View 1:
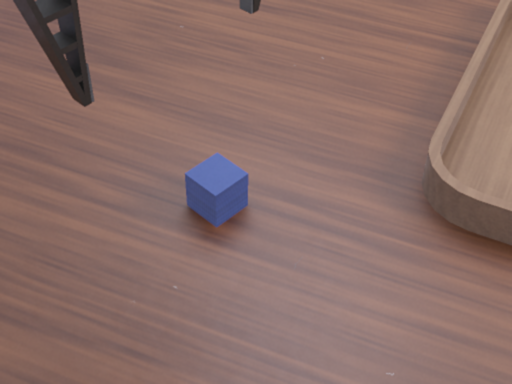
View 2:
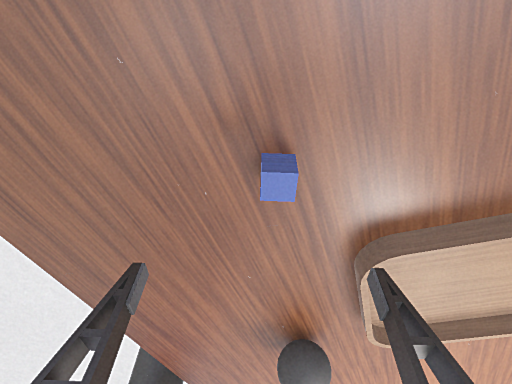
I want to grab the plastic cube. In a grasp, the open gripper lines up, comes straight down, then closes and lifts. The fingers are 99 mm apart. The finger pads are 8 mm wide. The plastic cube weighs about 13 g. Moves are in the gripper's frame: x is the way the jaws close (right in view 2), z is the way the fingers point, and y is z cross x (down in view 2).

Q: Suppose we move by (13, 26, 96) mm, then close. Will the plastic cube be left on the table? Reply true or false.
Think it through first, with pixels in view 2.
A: Open fingertips: (211, 186) and (341, 188)
Their height above the table: 8 mm
Way in: clear.
The fingers overlap it by 17 mm from their tips.
Width at the pads: 24 mm
Once gripped, the pads press on it head-on.
Weight: about 13 g
Center of mass: (277, 177), 12 mm horizontally from the middle of where it's gripped
The pads can hold that.
Answer: false

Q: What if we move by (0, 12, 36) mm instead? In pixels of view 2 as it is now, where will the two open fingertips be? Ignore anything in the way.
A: (171, 229) and (345, 233)

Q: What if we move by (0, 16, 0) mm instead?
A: (154, 289) and (359, 293)

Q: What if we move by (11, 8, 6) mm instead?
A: (177, 268) and (383, 273)

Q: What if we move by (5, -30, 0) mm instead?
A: (142, 220) and (399, 225)
